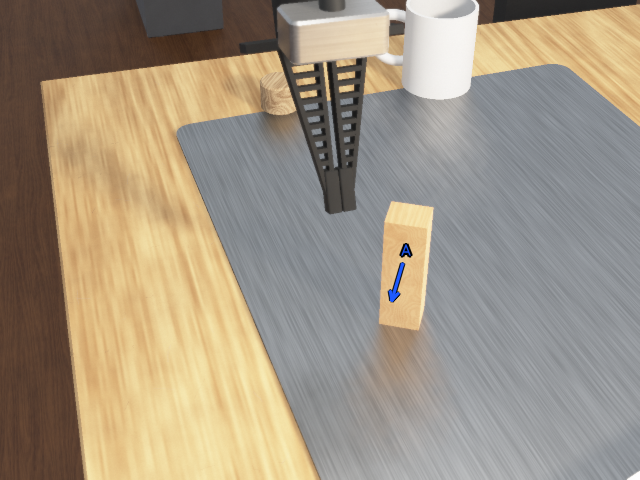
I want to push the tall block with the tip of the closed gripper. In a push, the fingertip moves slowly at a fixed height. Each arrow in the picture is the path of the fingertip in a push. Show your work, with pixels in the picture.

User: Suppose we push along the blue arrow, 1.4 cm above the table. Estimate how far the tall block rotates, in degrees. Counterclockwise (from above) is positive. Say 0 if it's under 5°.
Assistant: Center of mass: [405, 267]
Path: [402, 264] to [391, 300]
Looking along the push, its line passes 0.7 cm right of the center of mass.
Pushing on the right turns it counterclockwise.
Answer: 38
